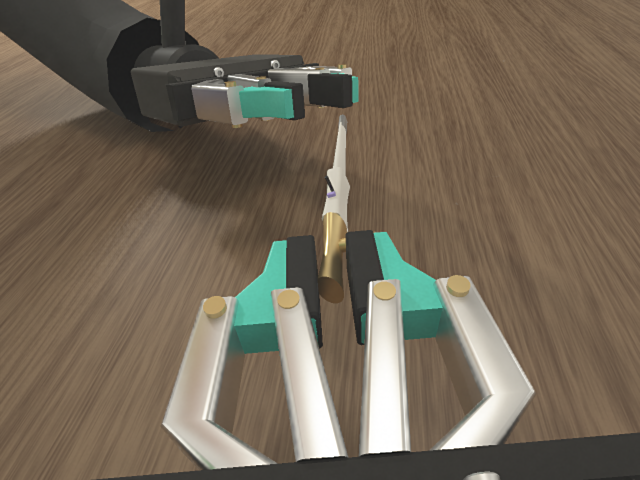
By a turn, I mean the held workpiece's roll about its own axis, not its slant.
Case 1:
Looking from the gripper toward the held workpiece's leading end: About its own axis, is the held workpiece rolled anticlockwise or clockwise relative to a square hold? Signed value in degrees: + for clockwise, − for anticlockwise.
-18
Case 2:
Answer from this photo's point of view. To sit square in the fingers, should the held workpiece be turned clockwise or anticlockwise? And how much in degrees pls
18° clockwise
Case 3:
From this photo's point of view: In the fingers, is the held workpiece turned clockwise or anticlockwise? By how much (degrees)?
18° anticlockwise
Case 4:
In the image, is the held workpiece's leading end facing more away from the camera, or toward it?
Away
